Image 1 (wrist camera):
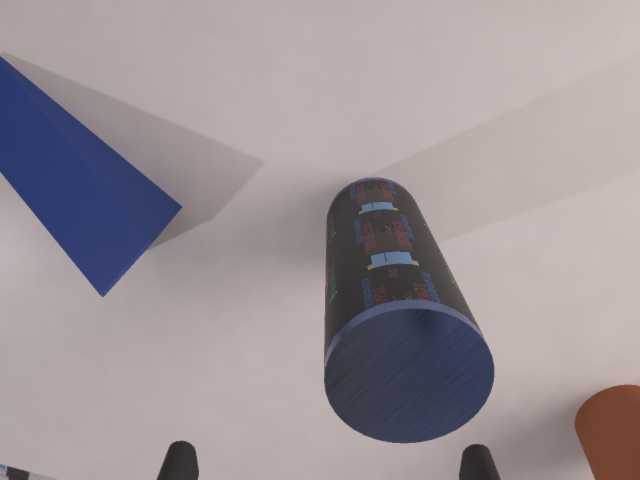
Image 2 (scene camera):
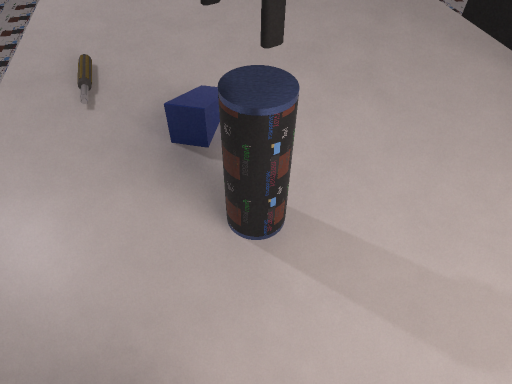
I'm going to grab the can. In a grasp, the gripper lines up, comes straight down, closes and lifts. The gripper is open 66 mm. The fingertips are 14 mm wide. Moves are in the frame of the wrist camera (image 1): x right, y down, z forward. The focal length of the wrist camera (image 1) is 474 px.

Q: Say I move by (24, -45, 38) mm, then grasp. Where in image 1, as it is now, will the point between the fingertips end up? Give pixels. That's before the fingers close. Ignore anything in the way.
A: (397, 273)

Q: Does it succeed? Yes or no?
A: No
